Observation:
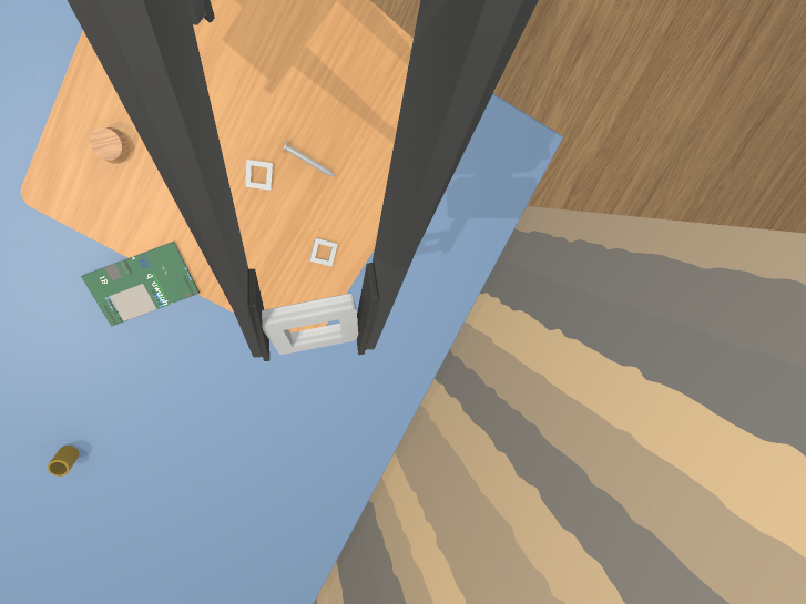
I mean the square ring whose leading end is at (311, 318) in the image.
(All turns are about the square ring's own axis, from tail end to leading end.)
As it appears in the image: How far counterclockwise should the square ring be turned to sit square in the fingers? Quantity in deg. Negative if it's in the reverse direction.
-7.6
